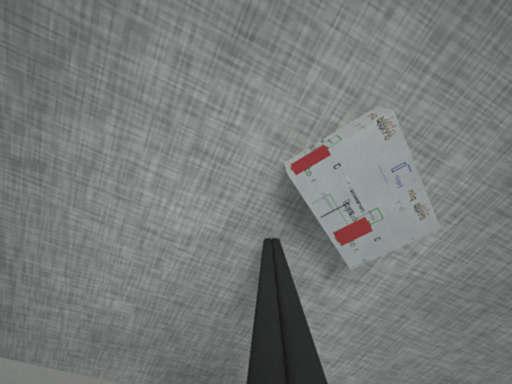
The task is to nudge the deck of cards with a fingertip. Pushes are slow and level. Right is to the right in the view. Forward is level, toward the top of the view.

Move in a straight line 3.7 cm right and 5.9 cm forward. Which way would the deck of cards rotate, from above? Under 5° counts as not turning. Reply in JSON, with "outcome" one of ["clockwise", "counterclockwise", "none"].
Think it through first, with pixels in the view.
The push goes from (271, 241) to (341, 155).
In the view, it goes mostly up.
The center of mass is at (363, 196).
The push's line passes left of the center of mass.
Pushing up, left of the center of mass, turns it clockwise.
Answer: {"outcome": "clockwise"}
